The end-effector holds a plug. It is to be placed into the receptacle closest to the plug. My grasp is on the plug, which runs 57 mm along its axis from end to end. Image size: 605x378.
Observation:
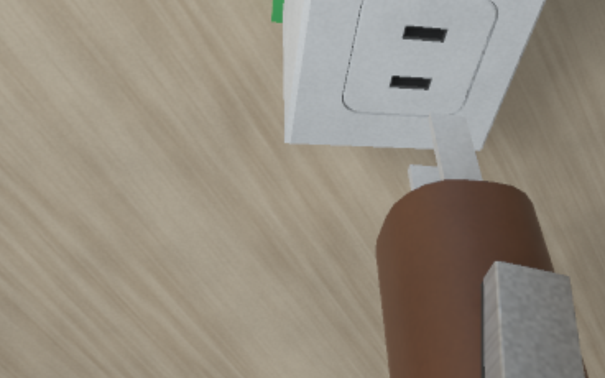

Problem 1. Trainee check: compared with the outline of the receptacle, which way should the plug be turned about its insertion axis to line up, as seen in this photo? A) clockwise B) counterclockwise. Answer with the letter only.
B
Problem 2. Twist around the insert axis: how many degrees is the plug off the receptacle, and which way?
4°, clockwise
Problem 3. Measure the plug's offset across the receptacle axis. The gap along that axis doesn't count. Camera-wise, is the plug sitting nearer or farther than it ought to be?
farther
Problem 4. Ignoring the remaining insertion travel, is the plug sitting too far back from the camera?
Yes.
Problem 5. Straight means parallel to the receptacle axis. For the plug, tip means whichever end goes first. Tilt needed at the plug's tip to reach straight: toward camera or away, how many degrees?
Toward, 3°
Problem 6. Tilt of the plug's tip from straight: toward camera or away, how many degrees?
Away, 3°
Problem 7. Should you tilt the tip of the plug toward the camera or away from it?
toward
